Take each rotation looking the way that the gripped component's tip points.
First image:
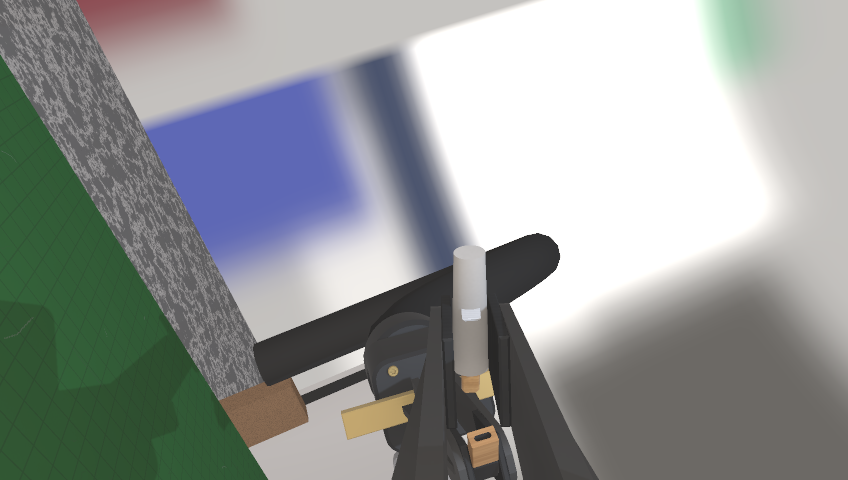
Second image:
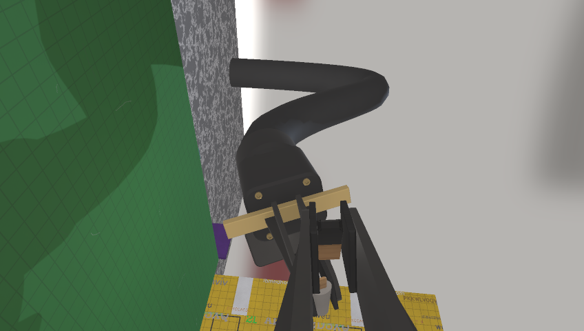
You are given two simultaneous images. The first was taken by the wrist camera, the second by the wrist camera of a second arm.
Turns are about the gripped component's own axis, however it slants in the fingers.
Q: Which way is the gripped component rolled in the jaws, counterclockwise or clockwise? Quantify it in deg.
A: 0 degrees
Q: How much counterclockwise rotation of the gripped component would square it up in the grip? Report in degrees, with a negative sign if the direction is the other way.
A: 0
